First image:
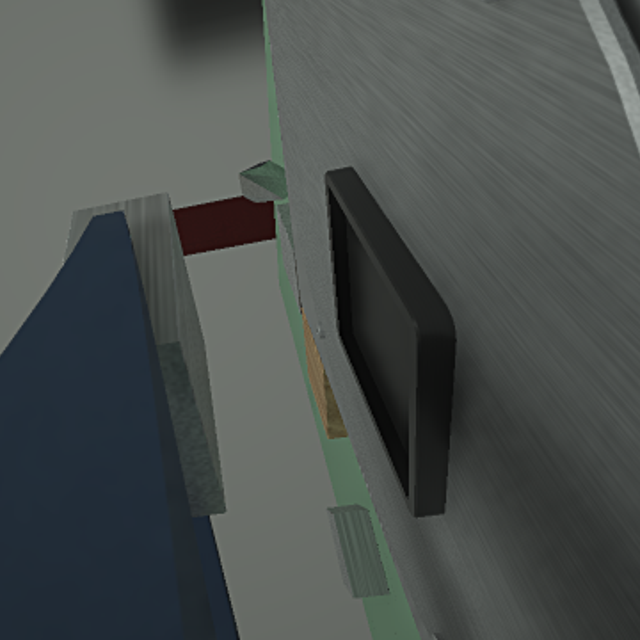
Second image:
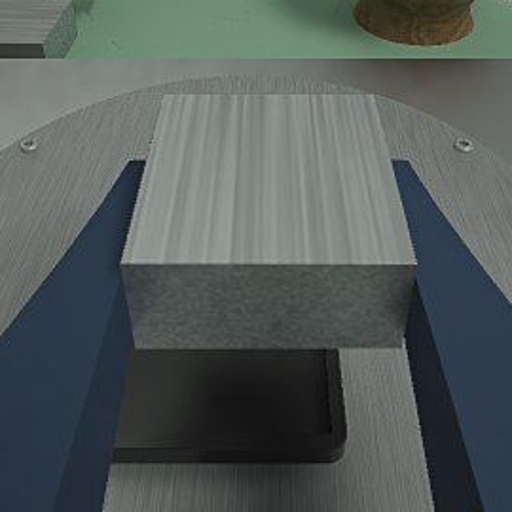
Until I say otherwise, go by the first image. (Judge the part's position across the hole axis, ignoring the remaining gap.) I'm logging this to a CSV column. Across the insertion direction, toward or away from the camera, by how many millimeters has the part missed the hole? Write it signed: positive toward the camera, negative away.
11

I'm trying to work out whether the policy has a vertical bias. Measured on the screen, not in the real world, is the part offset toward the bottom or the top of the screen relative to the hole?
Top

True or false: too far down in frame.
False

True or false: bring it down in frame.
True
